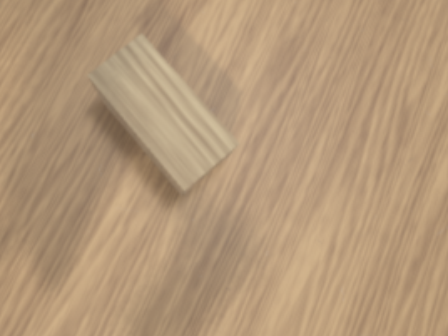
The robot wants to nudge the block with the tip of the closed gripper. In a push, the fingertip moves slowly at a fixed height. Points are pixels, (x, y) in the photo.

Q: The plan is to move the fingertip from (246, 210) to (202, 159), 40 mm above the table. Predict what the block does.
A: It slides along with almost no turn.
